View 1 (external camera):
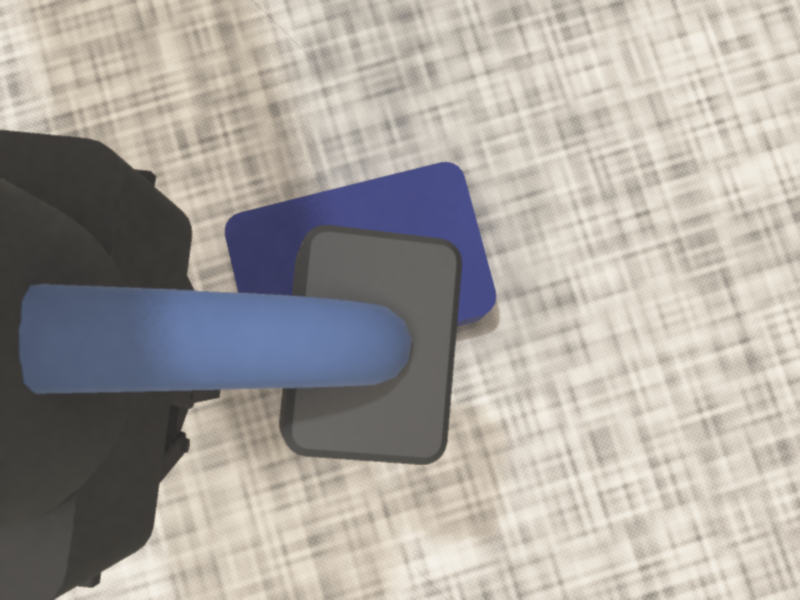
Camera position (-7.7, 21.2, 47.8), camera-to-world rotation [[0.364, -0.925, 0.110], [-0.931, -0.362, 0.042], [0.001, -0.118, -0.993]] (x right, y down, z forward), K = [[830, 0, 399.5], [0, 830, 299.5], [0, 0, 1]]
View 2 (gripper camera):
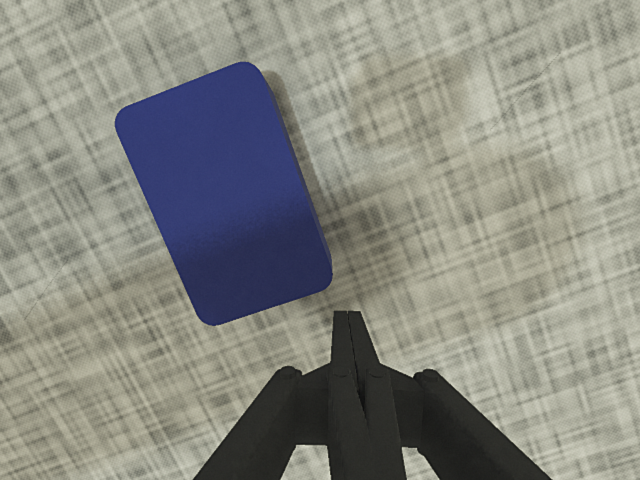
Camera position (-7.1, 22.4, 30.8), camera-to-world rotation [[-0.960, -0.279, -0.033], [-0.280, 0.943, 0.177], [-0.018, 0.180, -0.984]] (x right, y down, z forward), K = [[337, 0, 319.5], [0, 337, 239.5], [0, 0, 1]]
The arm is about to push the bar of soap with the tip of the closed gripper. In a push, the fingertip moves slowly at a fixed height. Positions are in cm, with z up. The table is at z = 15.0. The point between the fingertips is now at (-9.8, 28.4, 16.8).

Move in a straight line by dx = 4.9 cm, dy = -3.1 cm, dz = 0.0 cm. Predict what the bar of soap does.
It slides along with almost no turn.
